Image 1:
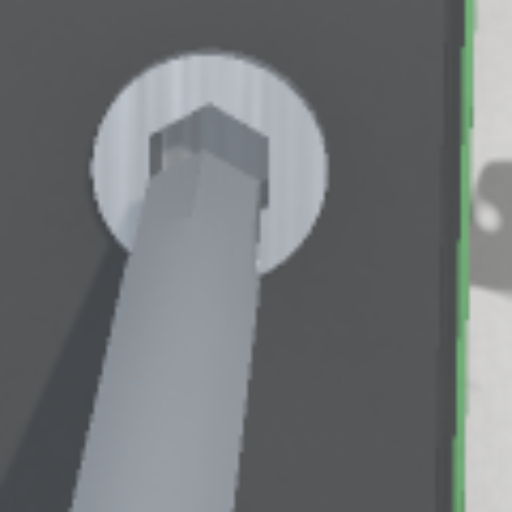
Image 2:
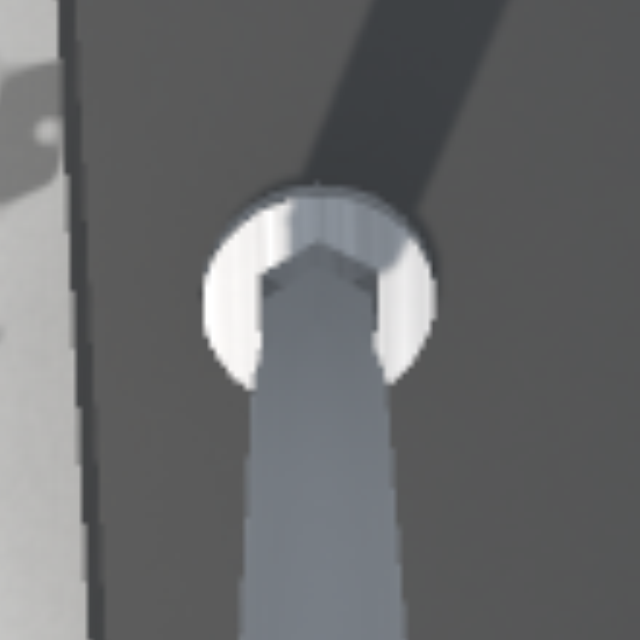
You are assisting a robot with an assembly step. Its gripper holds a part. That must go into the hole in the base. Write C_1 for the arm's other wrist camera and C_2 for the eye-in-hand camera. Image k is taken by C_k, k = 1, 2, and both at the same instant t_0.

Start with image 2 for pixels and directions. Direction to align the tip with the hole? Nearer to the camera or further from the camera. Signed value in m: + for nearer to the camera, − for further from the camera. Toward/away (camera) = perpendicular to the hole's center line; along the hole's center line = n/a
-0.0009
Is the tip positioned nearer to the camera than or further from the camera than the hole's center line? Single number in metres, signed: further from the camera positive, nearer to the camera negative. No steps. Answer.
-0.0009
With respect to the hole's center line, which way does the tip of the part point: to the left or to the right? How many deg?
0°
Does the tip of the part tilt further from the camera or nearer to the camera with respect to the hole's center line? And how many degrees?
8° further
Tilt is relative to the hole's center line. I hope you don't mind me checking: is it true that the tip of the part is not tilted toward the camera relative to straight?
Yes
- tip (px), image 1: (204, 207)
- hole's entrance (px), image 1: (209, 170)
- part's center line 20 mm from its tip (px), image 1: (177, 365)
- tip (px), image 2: (318, 325)
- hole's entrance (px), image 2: (318, 303)
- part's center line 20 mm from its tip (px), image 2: (320, 458)
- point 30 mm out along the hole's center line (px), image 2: (330, 596)
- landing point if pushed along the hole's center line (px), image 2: (316, 287)
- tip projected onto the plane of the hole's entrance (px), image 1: (210, 188)
